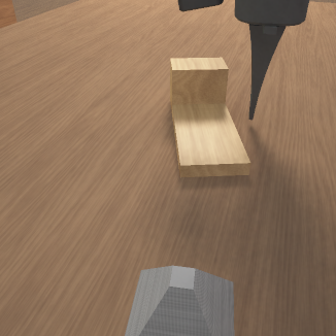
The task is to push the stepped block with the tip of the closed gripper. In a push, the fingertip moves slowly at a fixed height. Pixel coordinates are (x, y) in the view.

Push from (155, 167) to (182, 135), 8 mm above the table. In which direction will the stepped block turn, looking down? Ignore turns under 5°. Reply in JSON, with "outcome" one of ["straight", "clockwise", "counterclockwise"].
{"outcome": "counterclockwise"}
